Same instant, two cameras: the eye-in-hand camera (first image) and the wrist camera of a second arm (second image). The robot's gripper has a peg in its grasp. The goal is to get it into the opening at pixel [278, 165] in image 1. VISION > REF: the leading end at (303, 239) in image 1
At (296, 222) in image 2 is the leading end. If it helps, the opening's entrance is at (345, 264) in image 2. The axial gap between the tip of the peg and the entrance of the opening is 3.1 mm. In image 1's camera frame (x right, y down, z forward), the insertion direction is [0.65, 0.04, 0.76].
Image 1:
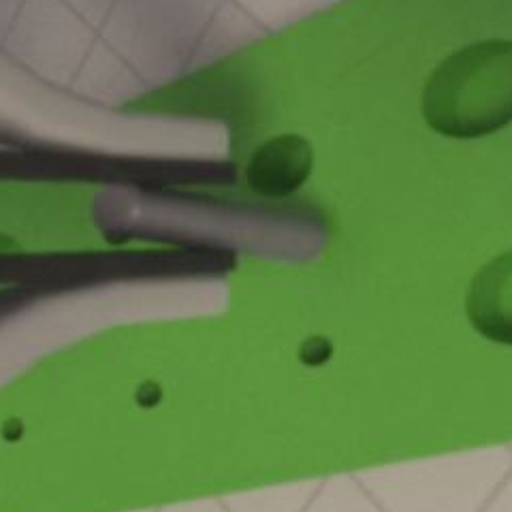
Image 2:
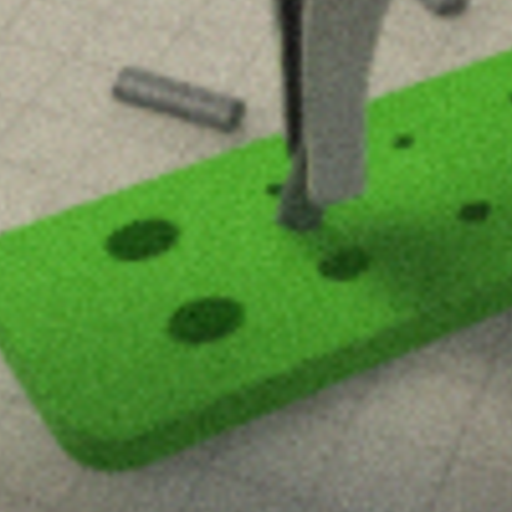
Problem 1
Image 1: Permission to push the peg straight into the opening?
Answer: Not yet. Tilt the peg's rear end 5° down in the image and 11° towards the camera, pivoting on its leading end. Turn it 15° counterclockwise, as seen from its rear end. Shift the peg 8.0 mm up in the image and 6.6 mm away from the camera. Then push it straight in.

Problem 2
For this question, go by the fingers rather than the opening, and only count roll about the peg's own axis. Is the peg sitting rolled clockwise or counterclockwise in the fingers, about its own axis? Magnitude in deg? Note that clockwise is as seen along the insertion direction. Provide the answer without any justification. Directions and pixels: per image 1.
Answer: counterclockwise, 1°

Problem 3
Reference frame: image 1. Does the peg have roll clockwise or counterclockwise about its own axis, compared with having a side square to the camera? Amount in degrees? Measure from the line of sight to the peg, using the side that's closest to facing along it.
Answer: counterclockwise, 7°

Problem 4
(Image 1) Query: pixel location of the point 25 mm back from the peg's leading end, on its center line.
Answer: (113, 207)

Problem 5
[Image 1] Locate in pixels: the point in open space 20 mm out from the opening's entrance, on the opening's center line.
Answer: (158, 152)

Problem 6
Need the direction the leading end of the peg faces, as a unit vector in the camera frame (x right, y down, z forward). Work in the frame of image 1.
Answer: [0.78, 0.14, 0.62]

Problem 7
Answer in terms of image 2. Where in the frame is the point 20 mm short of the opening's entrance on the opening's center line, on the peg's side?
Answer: (353, 172)

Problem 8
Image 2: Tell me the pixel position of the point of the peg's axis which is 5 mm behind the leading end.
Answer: (304, 201)

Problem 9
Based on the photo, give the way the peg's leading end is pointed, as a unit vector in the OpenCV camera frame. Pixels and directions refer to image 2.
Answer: [-0.21, 0.69, 0.69]

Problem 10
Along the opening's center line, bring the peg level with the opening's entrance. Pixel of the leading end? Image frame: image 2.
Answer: (295, 236)

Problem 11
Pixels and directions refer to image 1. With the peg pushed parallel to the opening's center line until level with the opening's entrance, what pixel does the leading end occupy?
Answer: (319, 240)

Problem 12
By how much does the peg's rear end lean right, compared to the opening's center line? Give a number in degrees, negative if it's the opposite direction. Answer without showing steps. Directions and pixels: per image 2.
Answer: 12
